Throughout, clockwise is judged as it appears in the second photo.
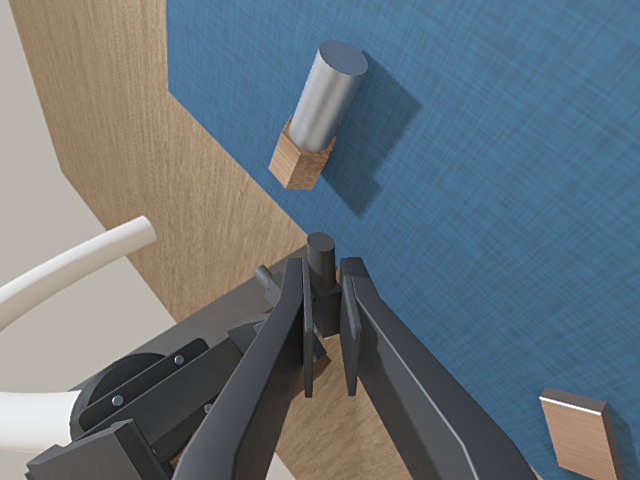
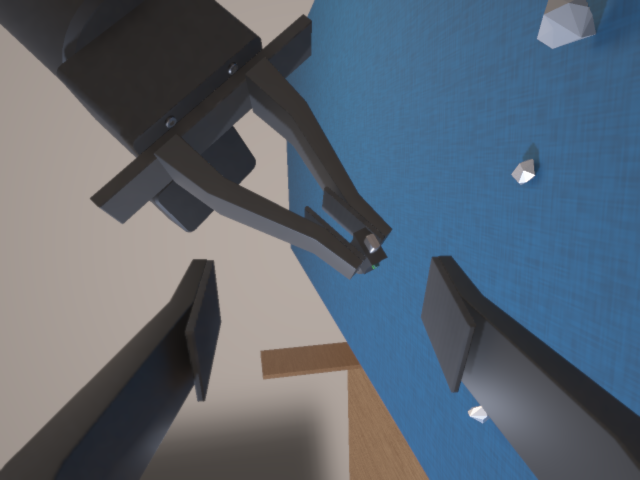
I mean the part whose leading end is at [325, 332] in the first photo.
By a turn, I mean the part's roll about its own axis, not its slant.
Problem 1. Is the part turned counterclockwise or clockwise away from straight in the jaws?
Clockwise
